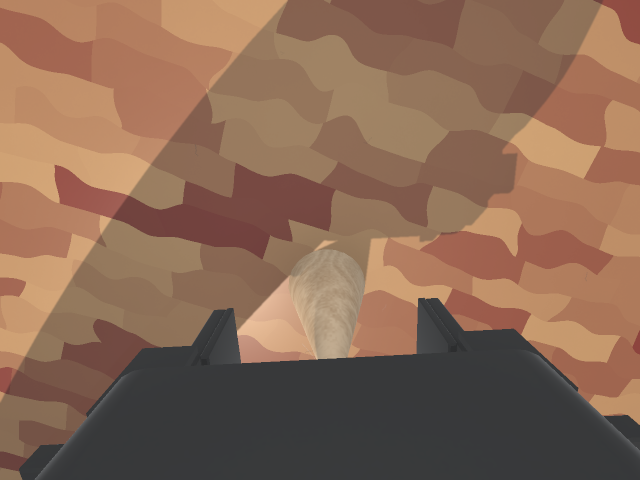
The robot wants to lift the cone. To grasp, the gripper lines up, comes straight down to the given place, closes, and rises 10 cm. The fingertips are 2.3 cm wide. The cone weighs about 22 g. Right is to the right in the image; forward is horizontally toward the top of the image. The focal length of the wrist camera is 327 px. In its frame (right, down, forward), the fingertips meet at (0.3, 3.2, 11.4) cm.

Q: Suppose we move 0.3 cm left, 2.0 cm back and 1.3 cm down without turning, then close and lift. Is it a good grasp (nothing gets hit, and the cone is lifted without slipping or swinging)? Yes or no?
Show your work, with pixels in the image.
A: Open fingertips: (240, 364) and (394, 356)
Their height above the table: 4.9 cm
Way in: clear.
The fingers overlap it by 1.9 cm from their tips.
Width at the pads: 1.6 cm
Once gripped, the pads press on it about 15° from head-on.
Weight: about 22 g
Center of mass: (328, 303), 0.3 cm horizontally from the middle of where it's gripped
The pads can hold that.
Answer: Yes

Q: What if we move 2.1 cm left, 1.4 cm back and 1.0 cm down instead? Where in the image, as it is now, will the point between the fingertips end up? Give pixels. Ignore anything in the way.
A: (272, 351)

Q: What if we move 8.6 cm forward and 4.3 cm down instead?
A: (325, 84)

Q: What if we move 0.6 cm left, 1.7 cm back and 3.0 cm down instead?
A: (312, 328)
